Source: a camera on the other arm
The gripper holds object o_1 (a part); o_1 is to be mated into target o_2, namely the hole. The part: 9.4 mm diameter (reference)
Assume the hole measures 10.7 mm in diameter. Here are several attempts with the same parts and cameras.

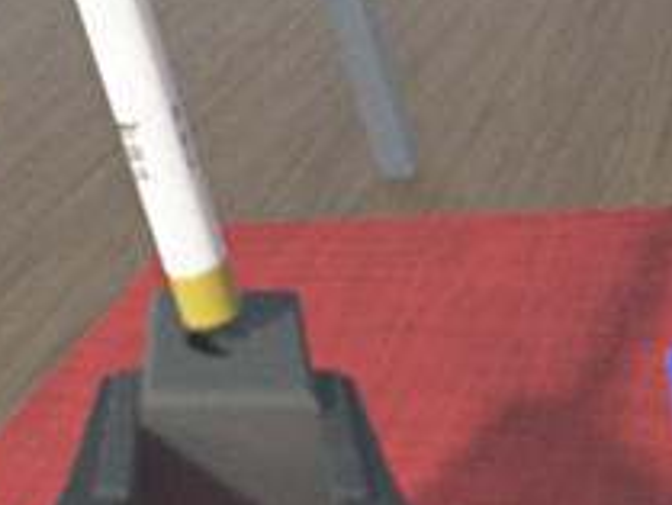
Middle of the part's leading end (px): (214, 316)
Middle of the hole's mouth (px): (221, 337)

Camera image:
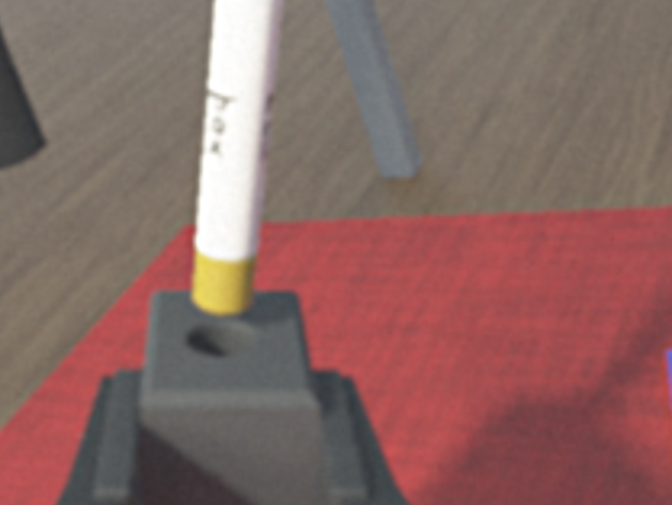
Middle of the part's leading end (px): (222, 304)
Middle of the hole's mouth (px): (221, 337)

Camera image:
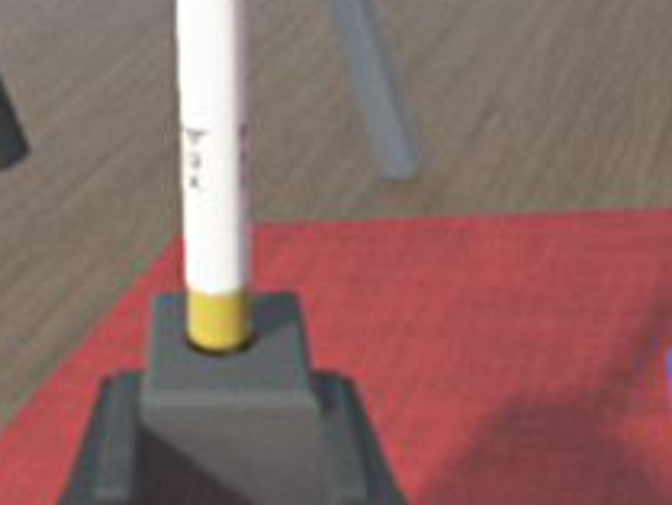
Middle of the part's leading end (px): (220, 337)
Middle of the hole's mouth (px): (221, 337)

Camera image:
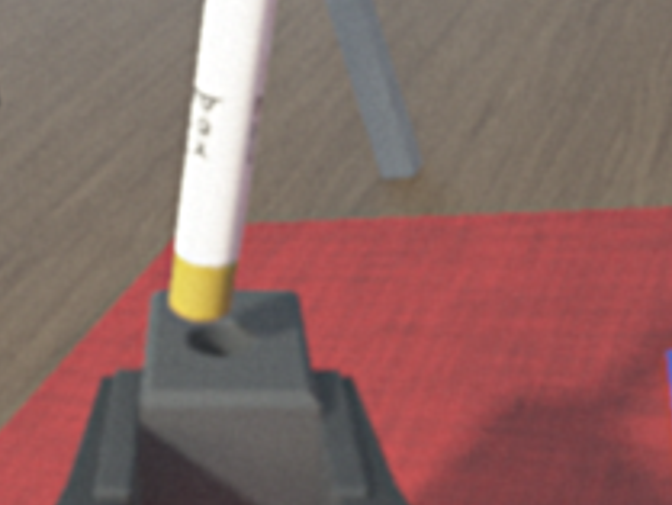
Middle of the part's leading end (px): (200, 309)
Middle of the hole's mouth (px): (221, 337)

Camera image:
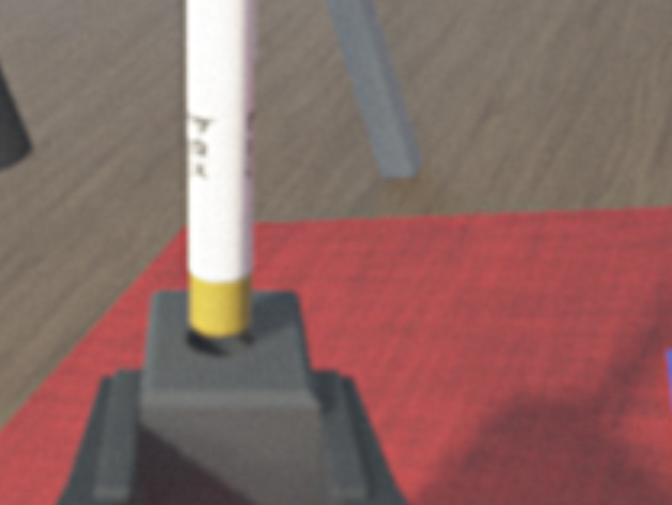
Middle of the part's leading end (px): (221, 324)
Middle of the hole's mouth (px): (221, 337)

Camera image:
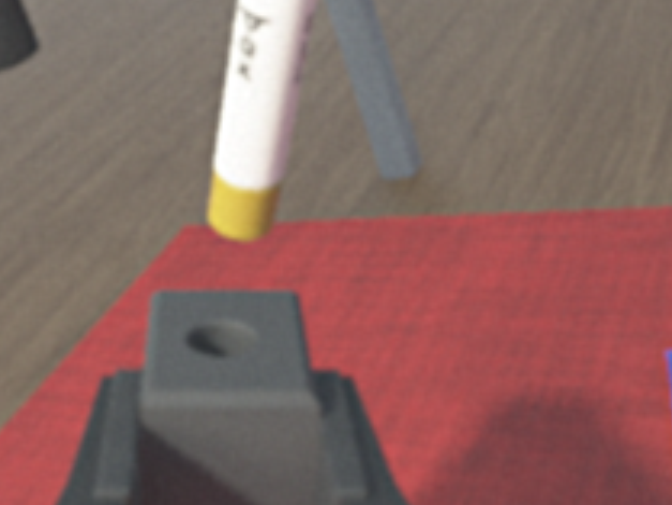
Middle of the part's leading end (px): (240, 223)
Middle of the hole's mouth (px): (221, 337)

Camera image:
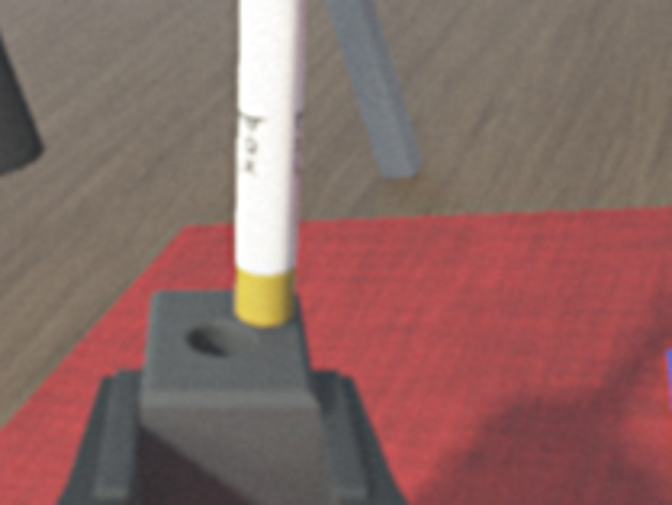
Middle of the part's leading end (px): (265, 316)
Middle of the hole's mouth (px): (221, 337)

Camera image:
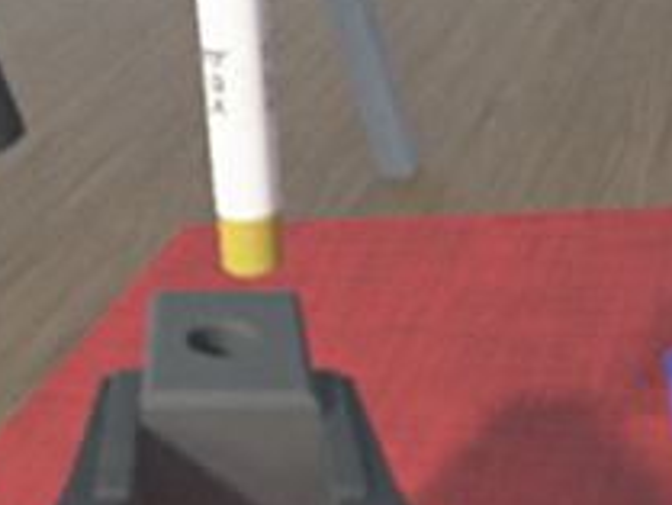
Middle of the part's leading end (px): (255, 267)
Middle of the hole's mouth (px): (221, 337)
